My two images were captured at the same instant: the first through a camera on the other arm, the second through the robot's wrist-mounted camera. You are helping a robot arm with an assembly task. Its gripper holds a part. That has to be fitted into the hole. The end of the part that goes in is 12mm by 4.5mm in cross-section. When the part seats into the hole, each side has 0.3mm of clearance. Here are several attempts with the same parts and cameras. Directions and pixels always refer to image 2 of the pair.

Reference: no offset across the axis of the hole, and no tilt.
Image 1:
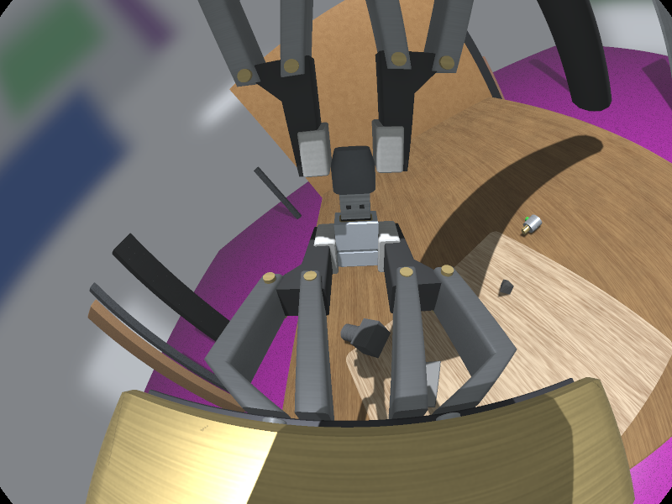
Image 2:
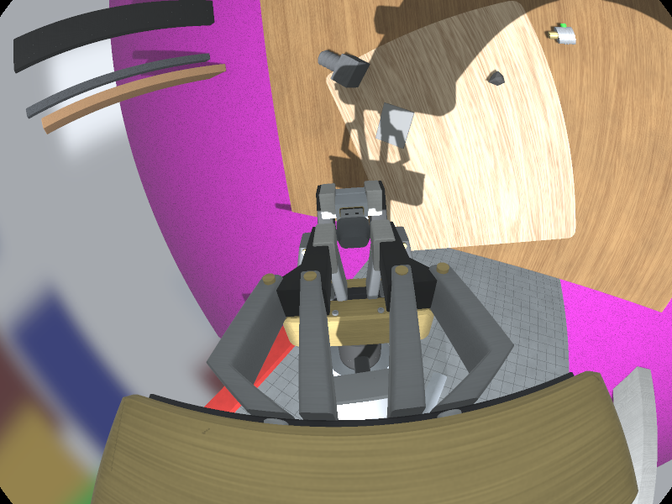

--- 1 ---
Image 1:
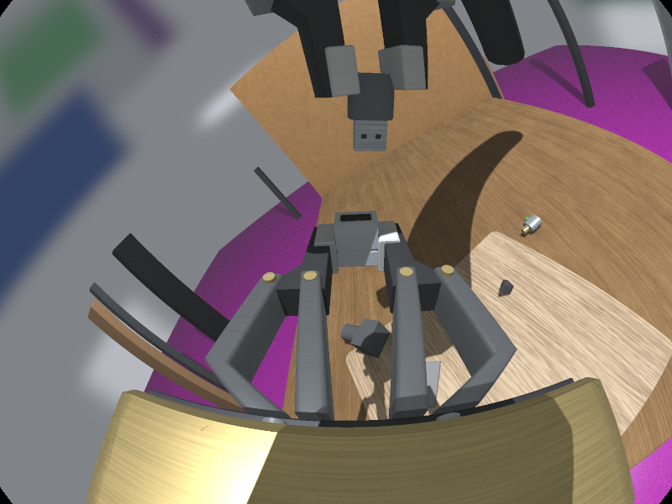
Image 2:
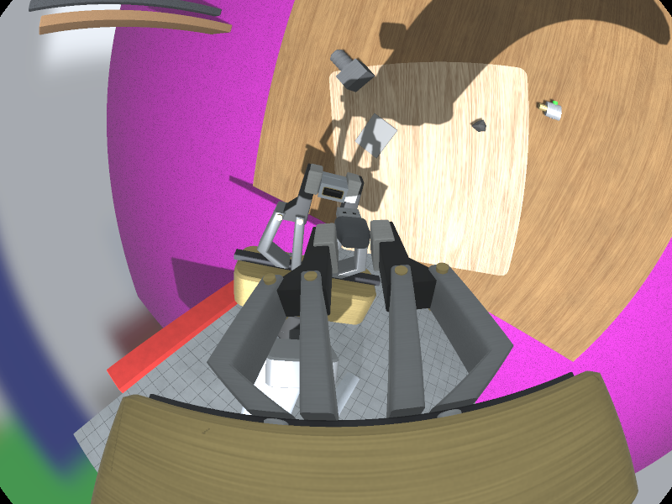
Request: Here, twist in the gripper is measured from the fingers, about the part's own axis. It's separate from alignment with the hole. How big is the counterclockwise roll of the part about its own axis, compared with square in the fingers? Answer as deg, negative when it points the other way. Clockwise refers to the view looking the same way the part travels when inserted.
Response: -15

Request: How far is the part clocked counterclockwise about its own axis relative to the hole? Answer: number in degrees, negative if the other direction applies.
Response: 6

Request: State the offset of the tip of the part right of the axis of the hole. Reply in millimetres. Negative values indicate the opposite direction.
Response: 7.4

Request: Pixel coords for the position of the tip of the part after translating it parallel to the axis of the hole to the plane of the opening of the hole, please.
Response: (344, 190)

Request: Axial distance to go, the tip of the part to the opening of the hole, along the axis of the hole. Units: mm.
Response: 27.9 mm

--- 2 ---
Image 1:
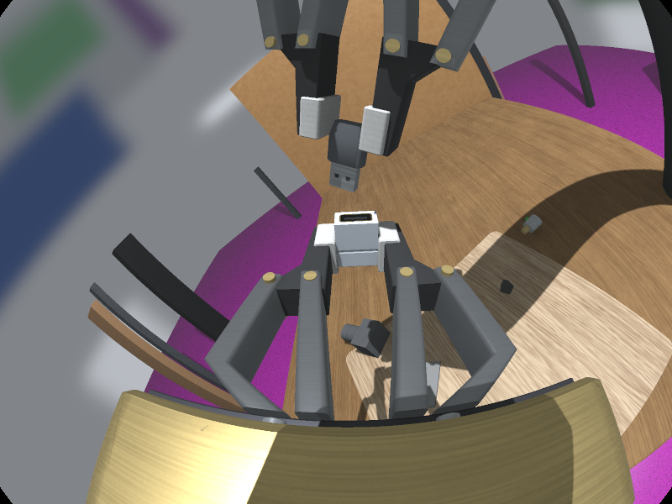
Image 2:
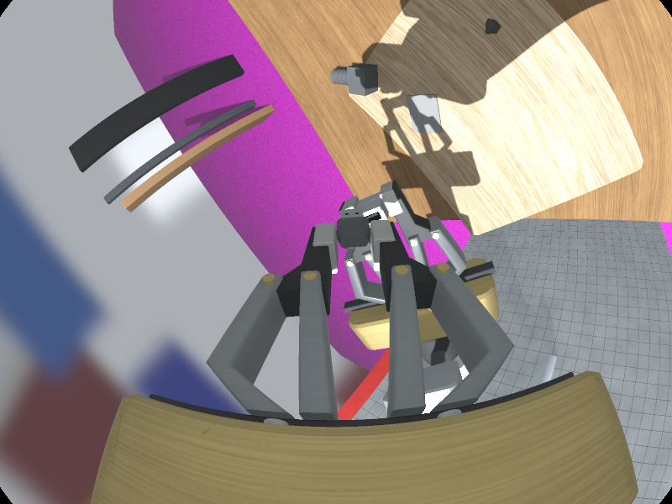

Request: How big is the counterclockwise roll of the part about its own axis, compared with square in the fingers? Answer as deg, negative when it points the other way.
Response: 0

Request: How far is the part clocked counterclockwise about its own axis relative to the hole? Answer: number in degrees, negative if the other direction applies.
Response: -25

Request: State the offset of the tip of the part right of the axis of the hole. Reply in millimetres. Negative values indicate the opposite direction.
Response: -11.3

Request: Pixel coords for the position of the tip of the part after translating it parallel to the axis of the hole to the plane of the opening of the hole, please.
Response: (354, 205)

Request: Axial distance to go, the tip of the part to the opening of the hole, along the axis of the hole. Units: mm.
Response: 9.0 mm

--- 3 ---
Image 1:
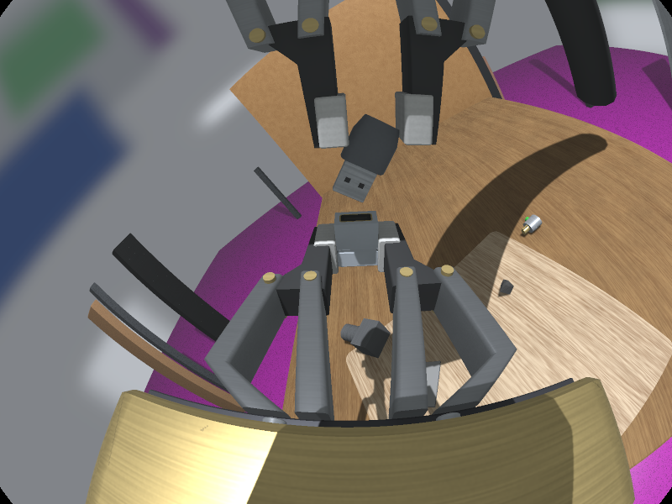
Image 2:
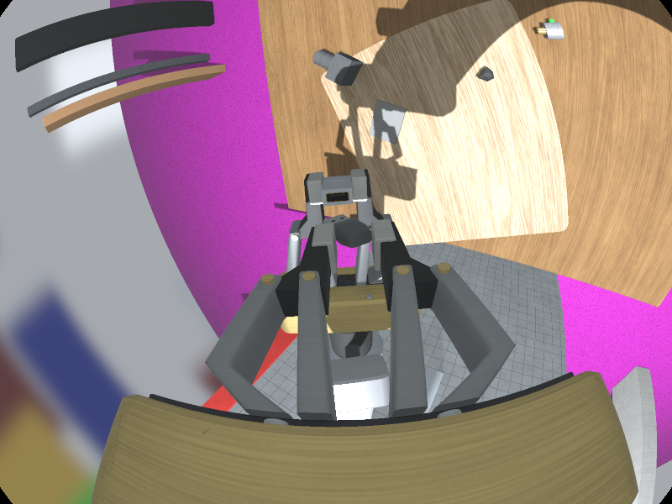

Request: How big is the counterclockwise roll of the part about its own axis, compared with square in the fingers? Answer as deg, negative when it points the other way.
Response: 2

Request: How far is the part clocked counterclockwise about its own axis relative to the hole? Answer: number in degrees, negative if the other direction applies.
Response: 0

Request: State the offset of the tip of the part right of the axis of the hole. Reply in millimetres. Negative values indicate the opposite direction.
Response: -1.5

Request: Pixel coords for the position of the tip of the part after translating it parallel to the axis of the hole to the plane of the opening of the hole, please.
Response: (334, 208)

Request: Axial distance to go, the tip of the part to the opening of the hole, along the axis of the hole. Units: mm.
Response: 14.2 mm

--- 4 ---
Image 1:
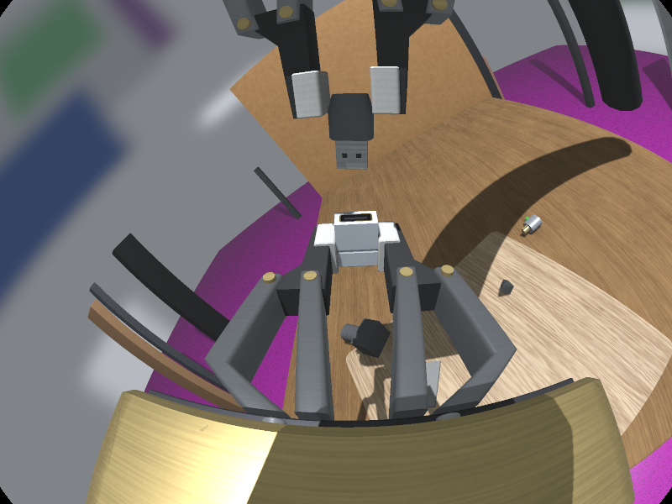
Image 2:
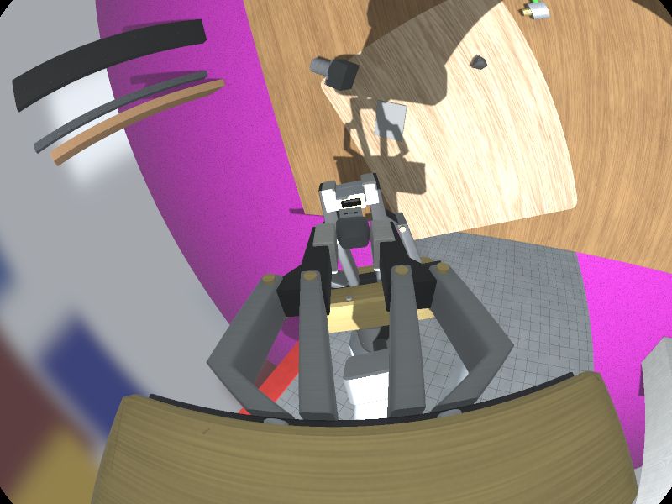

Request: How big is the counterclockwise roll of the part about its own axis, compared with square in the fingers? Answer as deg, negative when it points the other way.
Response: 0

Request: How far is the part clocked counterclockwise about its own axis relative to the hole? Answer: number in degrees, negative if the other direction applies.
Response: -7

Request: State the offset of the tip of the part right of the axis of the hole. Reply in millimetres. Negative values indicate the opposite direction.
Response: -0.8

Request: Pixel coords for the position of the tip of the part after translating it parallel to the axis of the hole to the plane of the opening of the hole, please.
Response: (349, 196)

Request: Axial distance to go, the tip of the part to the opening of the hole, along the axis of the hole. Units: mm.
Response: 20.5 mm

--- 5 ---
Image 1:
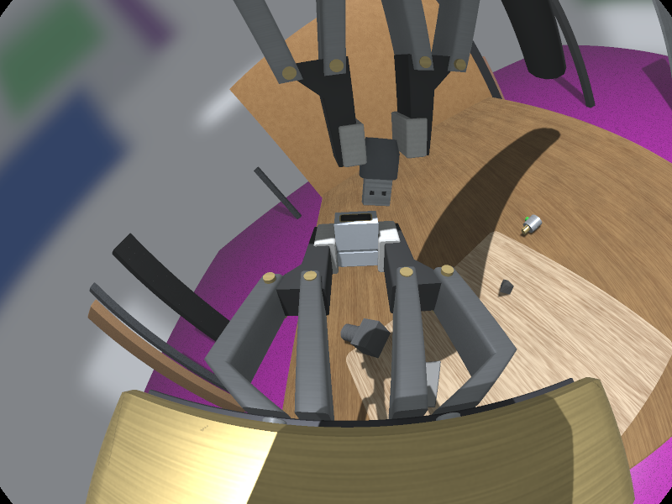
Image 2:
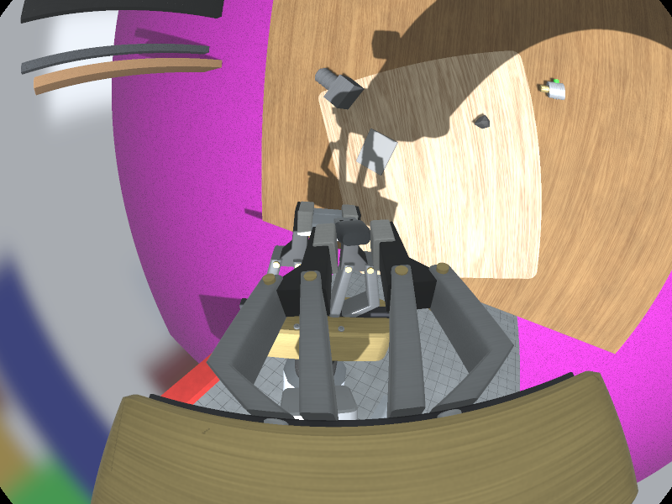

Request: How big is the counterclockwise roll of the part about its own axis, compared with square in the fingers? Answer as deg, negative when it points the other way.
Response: -3

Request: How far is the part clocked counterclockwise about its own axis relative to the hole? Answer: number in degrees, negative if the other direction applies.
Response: 6

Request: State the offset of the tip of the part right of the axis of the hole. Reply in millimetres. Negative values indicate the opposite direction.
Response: 10.3

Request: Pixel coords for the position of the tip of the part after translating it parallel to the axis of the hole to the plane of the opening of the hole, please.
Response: (344, 220)

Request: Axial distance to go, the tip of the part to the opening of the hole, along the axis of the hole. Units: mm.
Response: 1.3 mm
